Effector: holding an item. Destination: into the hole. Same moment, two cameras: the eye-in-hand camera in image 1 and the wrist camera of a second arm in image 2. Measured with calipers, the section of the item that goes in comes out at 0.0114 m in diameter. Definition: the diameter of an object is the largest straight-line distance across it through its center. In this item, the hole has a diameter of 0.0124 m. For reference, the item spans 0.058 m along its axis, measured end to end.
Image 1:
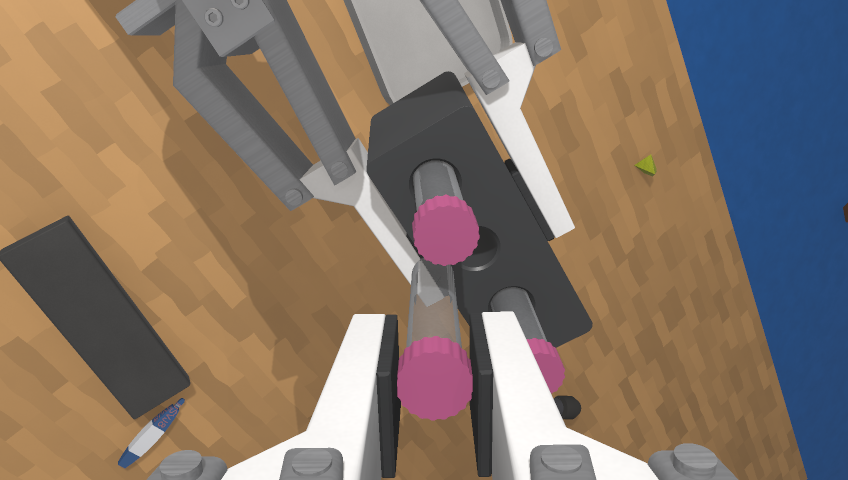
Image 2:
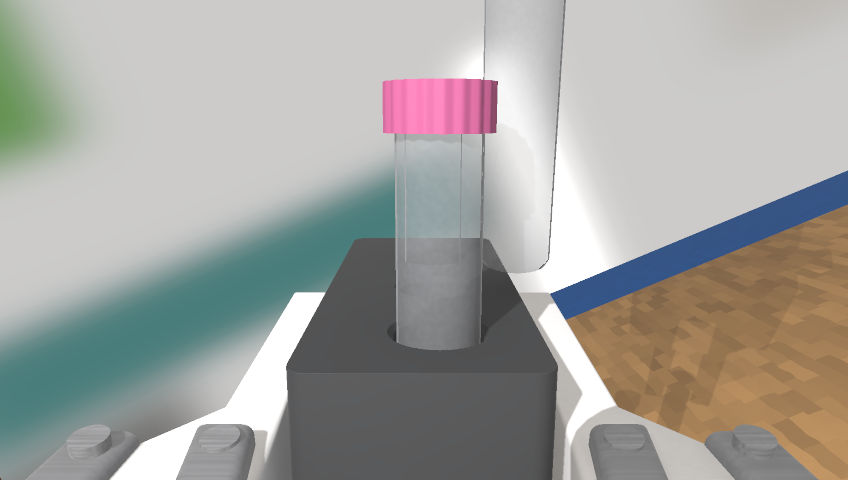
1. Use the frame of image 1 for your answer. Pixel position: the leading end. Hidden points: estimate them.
(432, 274)
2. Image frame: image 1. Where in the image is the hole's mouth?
(475, 248)
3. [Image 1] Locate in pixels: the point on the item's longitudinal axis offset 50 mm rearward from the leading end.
(434, 365)
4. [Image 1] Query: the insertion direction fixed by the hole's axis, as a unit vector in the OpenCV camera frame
[-0.05, -0.44, 0.89]
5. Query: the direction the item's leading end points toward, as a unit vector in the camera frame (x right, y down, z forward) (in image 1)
[0.01, -0.32, 0.95]
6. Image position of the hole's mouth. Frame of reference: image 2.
(435, 286)
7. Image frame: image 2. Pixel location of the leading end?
(514, 261)
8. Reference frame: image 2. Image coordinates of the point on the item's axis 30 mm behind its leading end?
(521, 73)
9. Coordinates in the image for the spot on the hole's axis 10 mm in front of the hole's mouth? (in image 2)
(435, 228)
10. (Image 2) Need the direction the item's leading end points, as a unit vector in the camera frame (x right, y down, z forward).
[0.02, 0.93, 0.36]
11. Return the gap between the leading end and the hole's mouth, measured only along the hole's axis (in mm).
5 mm
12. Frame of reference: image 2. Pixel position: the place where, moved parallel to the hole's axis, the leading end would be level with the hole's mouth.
(513, 289)
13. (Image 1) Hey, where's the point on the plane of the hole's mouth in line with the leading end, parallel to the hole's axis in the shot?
(431, 266)
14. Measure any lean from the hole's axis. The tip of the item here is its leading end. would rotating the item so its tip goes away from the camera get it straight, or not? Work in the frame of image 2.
no
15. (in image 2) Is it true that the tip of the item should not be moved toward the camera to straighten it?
No
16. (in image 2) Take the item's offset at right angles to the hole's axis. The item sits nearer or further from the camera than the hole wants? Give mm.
Nearer, 1 mm.
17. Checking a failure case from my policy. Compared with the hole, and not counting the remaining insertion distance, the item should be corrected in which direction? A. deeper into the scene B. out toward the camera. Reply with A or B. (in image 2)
A
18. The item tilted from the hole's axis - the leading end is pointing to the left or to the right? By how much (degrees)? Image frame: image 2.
0°
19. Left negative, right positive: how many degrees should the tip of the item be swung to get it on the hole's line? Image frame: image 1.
-2°
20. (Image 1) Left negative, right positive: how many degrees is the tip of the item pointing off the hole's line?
2°
